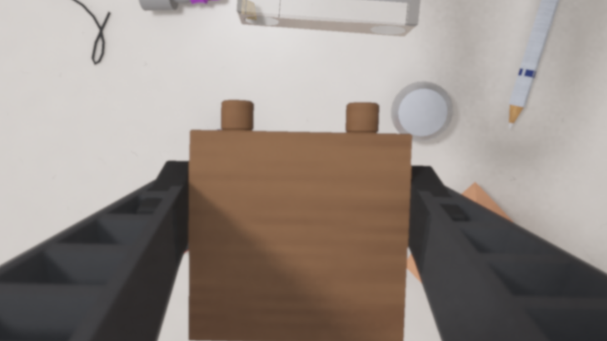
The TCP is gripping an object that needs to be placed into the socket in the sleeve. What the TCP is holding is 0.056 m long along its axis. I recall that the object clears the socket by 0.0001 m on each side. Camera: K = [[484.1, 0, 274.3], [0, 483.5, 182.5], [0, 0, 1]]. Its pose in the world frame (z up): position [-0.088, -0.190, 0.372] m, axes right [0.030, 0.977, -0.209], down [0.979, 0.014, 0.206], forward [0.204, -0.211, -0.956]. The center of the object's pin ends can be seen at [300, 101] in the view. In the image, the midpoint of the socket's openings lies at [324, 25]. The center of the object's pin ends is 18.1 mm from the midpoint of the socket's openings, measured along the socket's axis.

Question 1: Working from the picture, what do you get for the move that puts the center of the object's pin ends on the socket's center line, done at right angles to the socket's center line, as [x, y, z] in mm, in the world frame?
[0.5, 4.2, -0.9]
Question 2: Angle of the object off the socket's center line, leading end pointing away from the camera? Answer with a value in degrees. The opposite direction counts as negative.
0
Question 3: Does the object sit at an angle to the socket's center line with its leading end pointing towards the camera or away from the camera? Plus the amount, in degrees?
0 degrees
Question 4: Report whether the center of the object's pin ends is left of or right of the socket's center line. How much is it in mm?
4.3 mm left
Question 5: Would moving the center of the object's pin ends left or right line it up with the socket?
Right
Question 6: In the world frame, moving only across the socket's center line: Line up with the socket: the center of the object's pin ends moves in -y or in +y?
+y
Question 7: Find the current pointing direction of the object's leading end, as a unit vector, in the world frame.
[-0.99, 0.02, -0.13]
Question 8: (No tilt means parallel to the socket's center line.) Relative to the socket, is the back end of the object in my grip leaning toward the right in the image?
Yes
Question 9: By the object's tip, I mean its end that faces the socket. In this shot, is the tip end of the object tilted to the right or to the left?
It's tilted to the left.
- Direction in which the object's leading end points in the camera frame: [0.02, -1.00, -0.08]
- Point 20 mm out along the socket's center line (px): [317, 111]
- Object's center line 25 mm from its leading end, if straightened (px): [291, 206]
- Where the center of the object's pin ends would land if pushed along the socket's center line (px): [306, 23]
